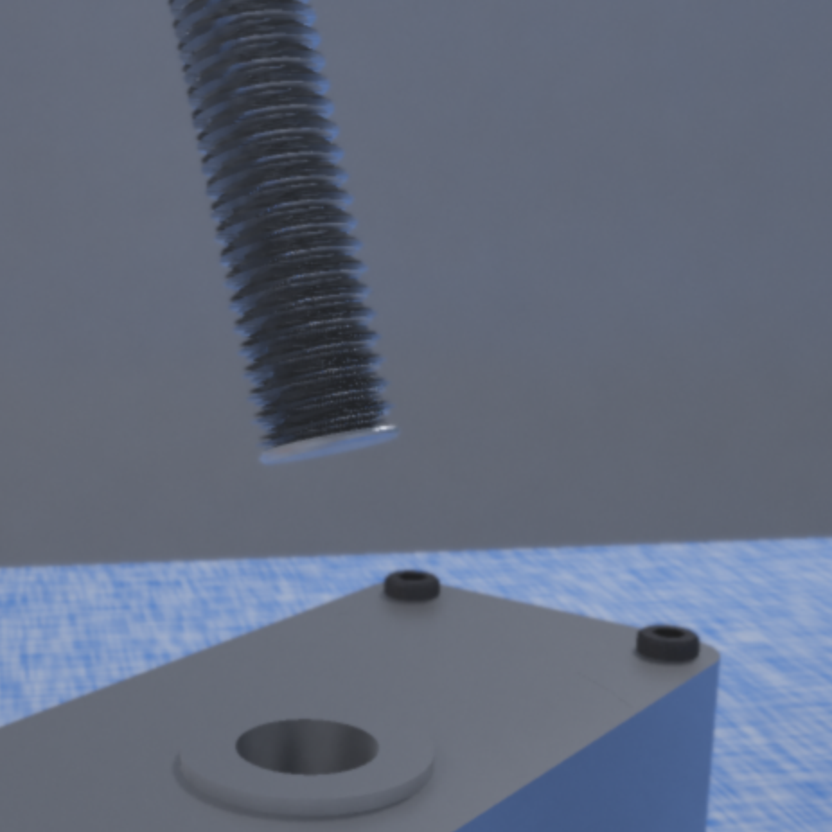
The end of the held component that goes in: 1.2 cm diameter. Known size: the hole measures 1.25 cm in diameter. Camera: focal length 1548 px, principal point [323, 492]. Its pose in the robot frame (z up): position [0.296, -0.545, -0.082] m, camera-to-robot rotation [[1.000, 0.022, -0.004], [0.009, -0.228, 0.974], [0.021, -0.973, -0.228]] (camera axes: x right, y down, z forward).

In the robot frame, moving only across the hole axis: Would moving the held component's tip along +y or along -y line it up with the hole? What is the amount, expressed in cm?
+y, 0.3 cm

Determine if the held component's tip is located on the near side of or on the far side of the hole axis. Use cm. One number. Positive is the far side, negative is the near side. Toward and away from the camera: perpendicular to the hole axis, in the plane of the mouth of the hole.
-0.3

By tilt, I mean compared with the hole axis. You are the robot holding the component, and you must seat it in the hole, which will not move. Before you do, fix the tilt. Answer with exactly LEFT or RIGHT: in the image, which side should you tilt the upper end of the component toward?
RIGHT

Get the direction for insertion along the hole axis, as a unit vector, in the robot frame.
[0.00, 0.00, -1.00]

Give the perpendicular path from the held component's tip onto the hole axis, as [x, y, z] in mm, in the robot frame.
[-1.4, 2.7, 0.0]

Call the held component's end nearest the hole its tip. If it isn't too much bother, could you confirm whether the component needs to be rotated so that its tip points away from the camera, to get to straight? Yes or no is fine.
Yes

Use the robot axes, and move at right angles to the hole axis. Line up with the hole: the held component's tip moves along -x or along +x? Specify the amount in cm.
-x, 0.1 cm

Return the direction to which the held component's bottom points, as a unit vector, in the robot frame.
[0.22, -0.25, -0.94]
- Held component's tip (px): [330, 450]
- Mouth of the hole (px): [307, 745]
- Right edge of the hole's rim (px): [379, 747]
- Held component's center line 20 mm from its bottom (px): [282, 210]
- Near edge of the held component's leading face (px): [327, 447]
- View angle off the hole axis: 68°
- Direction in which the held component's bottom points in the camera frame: [0.20, 0.98, -0.03]
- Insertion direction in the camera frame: [-0.02, 0.97, 0.23]
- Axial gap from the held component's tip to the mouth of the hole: 2.7 cm
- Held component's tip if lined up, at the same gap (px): [313, 444]
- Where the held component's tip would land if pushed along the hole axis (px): [323, 758]
